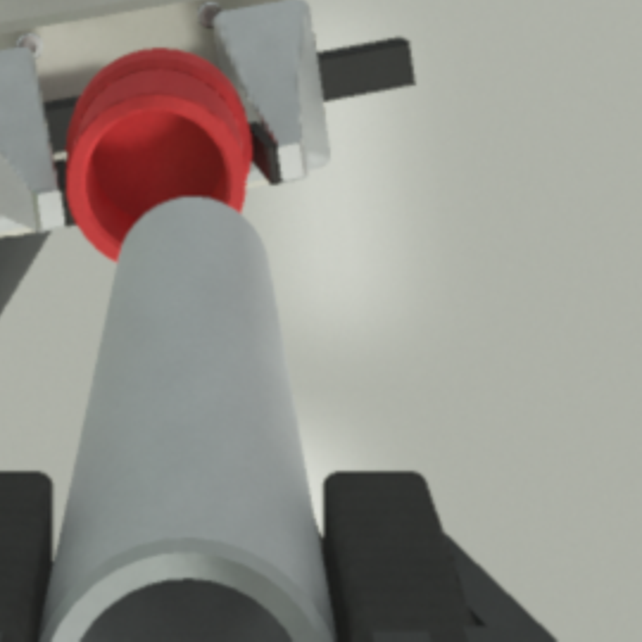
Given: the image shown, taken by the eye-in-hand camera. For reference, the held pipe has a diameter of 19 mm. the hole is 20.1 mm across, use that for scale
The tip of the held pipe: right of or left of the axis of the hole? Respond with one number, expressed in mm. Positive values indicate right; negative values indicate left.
5.3
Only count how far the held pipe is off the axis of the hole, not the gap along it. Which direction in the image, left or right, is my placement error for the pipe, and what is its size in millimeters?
Right, 5.3 mm
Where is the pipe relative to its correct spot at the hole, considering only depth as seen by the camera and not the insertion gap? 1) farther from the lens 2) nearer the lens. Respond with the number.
1
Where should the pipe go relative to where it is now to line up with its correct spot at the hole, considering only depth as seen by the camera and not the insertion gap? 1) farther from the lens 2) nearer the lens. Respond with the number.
2
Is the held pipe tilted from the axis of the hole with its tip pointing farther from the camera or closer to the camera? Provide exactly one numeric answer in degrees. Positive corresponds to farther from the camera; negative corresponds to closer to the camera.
4.0
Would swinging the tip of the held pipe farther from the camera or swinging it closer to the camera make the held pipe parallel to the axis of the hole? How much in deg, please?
Closer, 4.0°
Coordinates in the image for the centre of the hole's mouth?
(156, 183)
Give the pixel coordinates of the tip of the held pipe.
(193, 276)
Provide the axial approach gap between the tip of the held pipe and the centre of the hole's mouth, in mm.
22.1 mm
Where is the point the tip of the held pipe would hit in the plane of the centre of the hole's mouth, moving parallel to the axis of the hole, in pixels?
(192, 214)
